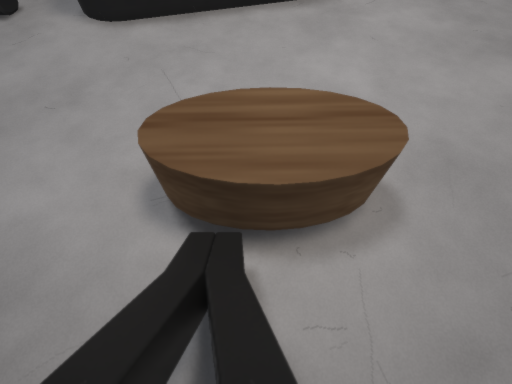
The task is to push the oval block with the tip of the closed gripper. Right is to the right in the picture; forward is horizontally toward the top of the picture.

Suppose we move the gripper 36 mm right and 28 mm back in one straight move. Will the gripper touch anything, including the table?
No

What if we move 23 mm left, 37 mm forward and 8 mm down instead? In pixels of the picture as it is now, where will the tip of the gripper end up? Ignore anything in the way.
(177, 183)
